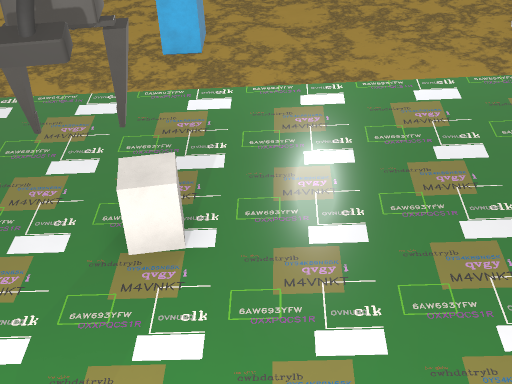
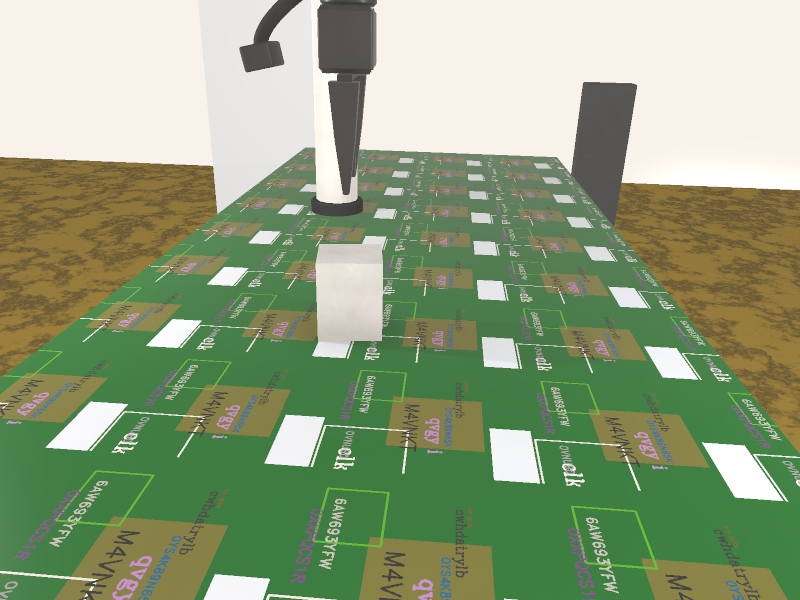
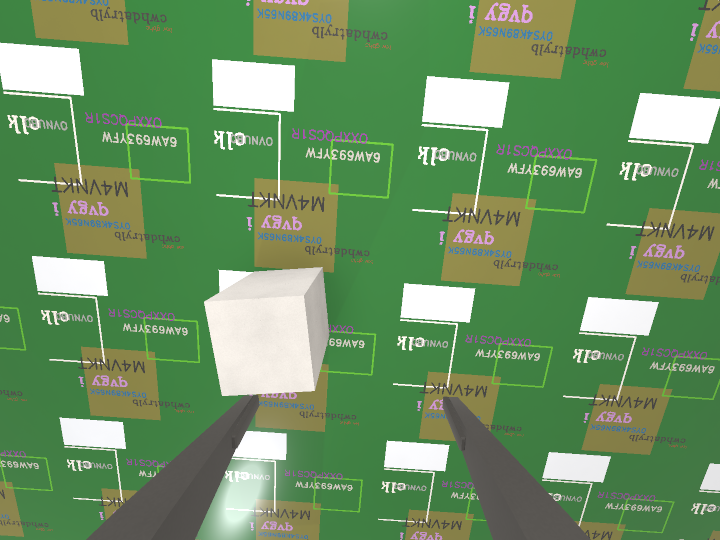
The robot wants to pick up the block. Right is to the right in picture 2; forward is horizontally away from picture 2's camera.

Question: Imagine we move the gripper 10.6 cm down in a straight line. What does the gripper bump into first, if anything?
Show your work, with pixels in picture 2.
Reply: Path of the gripper's tip: (349, 185) to (350, 278)
Height above the table: 13.9 cm to 3.3 cm
After 5.7 cm, a finger hits the block at (349, 248).
Answer: The block
